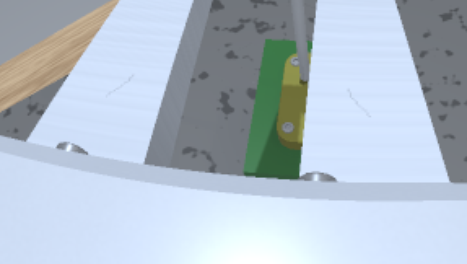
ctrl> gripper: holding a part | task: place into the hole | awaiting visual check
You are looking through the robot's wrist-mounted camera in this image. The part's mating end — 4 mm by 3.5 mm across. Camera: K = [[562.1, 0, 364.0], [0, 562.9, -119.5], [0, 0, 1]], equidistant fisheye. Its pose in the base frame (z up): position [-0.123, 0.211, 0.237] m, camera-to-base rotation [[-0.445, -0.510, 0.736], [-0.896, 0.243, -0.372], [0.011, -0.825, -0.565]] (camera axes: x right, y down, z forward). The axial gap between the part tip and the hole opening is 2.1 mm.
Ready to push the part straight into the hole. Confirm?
Yes. It's lined up and straight, so push it straight in.
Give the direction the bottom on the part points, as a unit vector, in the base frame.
[0.00, 0.00, -1.00]
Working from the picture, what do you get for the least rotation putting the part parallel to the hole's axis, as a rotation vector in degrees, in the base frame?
[0, 0, 0]
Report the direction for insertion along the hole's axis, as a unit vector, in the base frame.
[0.00, 0.00, -1.00]
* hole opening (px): (305, 80)
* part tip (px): (305, 77)
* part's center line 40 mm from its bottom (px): (298, 8)
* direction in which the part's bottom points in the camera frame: [-0.01, 0.83, 0.56]
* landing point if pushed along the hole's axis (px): (305, 80)
